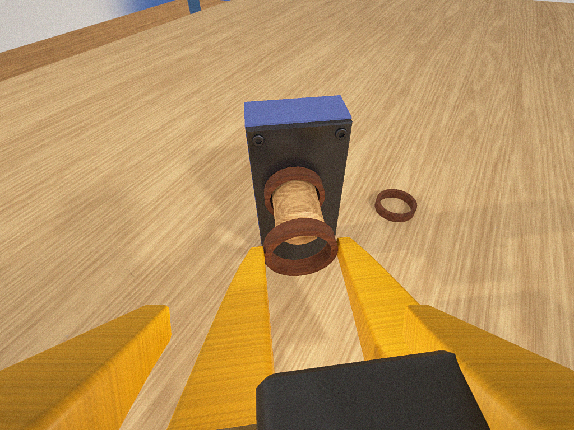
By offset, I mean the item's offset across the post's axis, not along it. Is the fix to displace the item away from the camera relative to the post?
Yes

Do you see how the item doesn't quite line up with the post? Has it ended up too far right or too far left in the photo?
It's ended up too far left.
